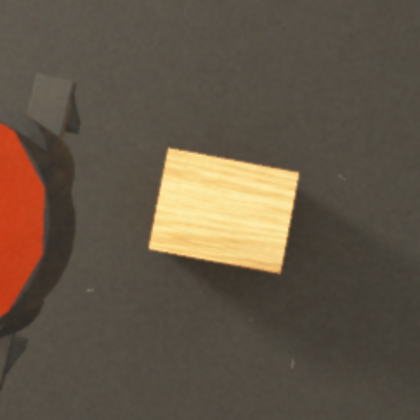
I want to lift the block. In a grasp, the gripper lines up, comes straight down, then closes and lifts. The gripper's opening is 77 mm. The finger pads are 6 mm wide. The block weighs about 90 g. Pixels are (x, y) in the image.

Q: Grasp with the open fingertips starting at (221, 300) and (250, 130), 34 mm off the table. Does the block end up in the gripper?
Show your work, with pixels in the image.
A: Way in: clear.
The fingers overlap it by 30 mm from their tips.
Width at the pads: 42 mm
Once gripped, the pads press on it head-on.
Weight: about 90 g
Center of mass: (224, 213), 5 mm horizontally from the middle of where it's gripped
The pads can hold that.
Answer: Yes.
